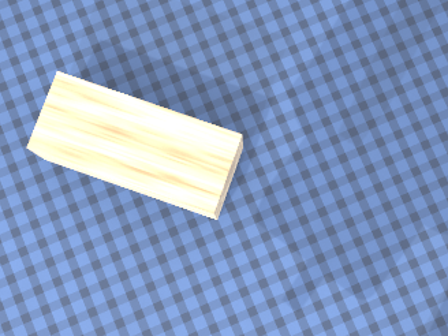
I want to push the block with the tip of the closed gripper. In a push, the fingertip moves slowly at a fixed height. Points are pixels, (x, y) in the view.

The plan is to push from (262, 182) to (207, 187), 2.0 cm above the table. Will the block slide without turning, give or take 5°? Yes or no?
No
